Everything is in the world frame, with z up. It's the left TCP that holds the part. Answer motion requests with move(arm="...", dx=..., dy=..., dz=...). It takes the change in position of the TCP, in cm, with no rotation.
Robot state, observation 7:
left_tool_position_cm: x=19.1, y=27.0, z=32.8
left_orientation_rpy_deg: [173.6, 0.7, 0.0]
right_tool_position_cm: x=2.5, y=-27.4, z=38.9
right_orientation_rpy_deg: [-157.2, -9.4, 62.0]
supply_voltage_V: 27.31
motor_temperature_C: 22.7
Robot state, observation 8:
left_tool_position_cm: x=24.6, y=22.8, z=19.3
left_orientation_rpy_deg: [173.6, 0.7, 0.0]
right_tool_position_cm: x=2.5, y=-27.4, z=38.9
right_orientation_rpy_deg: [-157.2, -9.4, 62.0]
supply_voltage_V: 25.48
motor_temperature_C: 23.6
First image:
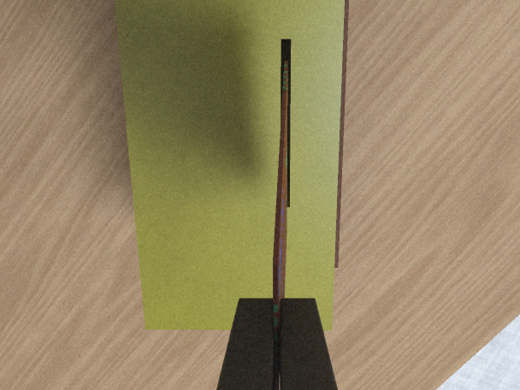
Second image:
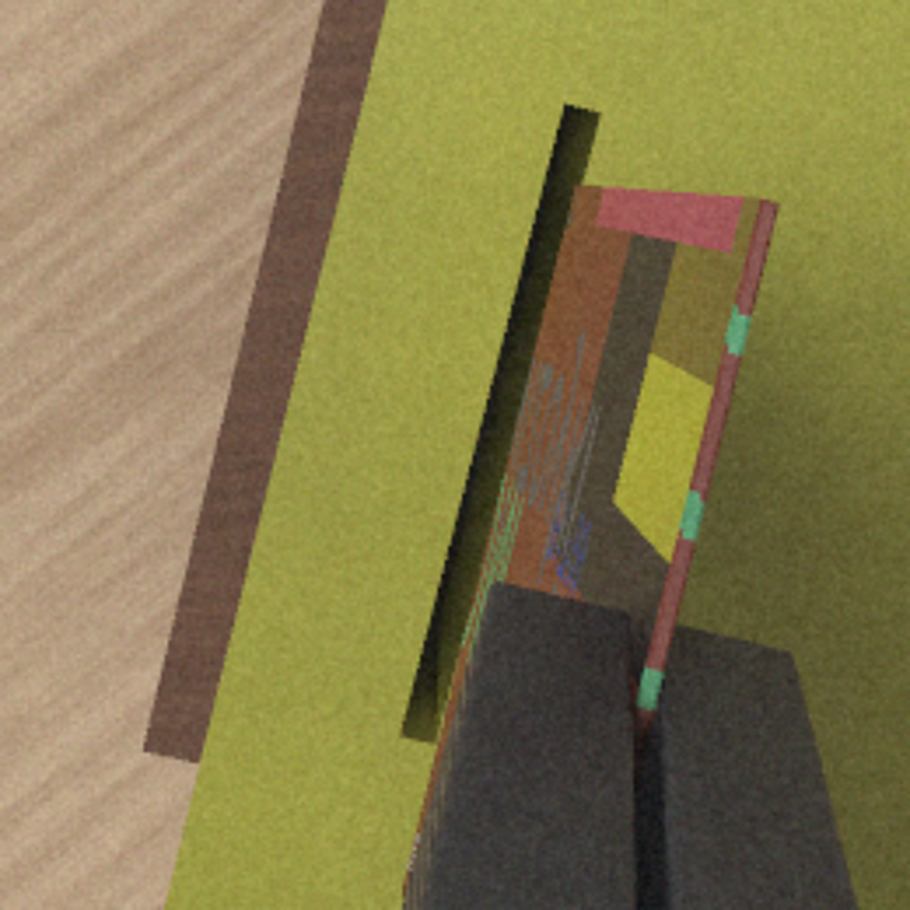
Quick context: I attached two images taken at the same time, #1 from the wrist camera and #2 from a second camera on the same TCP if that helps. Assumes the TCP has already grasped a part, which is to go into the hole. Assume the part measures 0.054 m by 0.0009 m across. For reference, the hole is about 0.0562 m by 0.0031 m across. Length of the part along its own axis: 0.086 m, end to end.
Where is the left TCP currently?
x=24.6, y=22.8, z=19.3
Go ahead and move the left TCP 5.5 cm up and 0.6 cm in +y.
move(arm="left", dx=0.0, dy=0.6, dz=5.5)
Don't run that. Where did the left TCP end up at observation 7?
x=19.1, y=27.0, z=32.8
